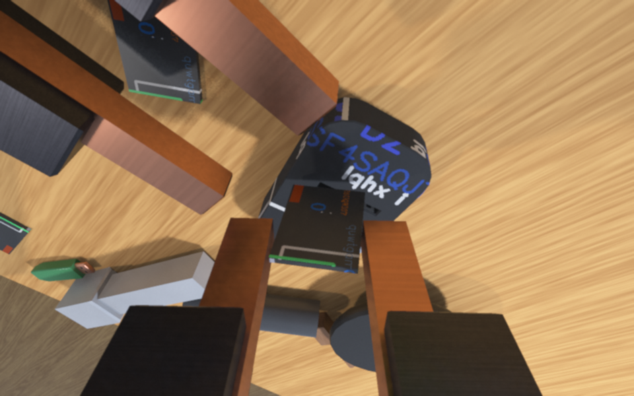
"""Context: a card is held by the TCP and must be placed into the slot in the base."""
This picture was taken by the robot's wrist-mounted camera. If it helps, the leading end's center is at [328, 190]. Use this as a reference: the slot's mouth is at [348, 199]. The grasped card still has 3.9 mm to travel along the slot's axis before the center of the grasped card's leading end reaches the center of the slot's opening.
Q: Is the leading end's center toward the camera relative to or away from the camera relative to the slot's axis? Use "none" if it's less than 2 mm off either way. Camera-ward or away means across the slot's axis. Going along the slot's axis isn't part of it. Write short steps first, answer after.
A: Leading end at [328, 190], slot at [348, 199]
Gap along the axis ≈ 3.9 mm
Pushed straight in, it lands at [329, 182]
Its miss has a component of 15.2 px toward the camera
Scale that way ≈ 2.16 px/mm
Offset = 15.2 / 2.16 = 7.0 mm
Answer: toward
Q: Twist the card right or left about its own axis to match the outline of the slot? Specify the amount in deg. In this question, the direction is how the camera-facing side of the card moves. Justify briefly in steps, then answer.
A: Across its leading end, its midline runs from [293, 186] to [365, 194]
Matched to the slot, that would run from [296, 173] to [359, 206]
So it's rolled about 28° left
Answer: right, 28°
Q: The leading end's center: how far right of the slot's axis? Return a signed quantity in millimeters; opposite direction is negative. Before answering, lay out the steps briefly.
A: Leading end at [328, 190], slot at [348, 199]
Gap along the axis ≈ 3.9 mm
Pushed straight in, it lands at [329, 182]
Its miss has a component of 20.2 px left
Scale that way ≈ 2.9 px/mm
Offset = 20.2 / 2.9 = 7.0 mm
Answer: -7.0
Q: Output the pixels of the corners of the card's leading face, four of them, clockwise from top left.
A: [293, 184], [365, 191], [364, 196], [293, 188]
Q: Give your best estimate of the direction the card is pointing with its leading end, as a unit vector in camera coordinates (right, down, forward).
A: [0.16, -0.64, 0.75]
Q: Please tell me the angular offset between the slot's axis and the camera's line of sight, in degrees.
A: 43°
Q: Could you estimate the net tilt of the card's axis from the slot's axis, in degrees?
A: 4°
